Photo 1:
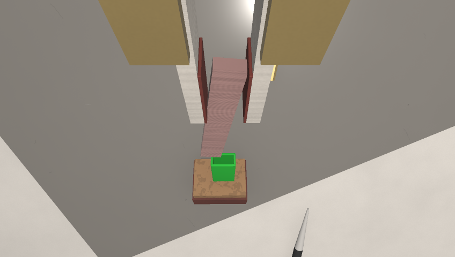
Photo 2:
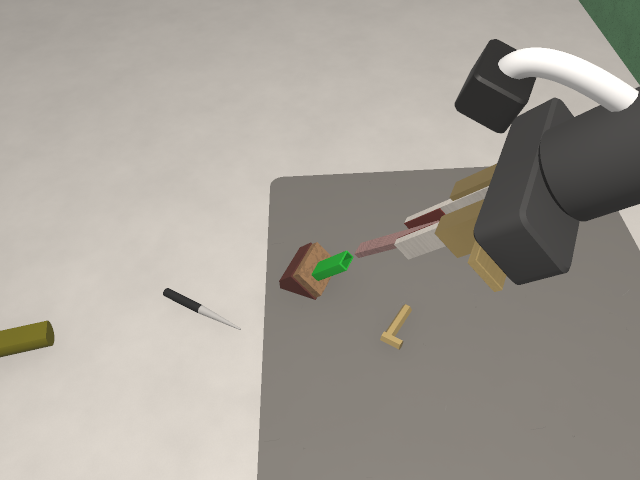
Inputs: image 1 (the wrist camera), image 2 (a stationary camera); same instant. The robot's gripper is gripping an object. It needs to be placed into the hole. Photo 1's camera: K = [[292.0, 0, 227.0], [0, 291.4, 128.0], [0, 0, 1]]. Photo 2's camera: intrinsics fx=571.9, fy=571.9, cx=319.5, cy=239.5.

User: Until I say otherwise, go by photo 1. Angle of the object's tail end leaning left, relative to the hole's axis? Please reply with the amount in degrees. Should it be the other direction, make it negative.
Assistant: -7

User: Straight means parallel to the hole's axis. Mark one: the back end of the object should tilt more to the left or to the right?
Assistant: left

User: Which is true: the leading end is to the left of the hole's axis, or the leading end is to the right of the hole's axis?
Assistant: Left

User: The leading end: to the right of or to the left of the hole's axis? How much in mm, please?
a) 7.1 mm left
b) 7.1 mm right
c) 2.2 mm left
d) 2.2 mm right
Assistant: a

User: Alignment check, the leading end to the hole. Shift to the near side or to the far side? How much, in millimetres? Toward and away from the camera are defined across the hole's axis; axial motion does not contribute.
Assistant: Near side, 0.8 mm
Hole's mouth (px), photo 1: (223, 159)
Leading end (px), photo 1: (210, 152)
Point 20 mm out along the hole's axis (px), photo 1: (222, 147)
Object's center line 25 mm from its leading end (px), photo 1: (214, 135)
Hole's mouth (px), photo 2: (346, 260)
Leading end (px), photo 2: (359, 250)
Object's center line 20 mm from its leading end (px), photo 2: (376, 245)
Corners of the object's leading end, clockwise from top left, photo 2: (360, 242), (365, 247), (358, 258), (354, 253)
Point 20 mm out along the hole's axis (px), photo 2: (364, 253)
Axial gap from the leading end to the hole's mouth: 10.8 mm
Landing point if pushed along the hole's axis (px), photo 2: (350, 254)
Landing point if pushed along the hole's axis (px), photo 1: (211, 159)

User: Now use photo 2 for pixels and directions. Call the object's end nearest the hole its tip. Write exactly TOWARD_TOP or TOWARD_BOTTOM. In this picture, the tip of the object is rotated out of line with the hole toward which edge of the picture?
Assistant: TOWARD_TOP

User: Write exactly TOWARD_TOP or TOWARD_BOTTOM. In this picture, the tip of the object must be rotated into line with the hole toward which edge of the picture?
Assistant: TOWARD_BOTTOM
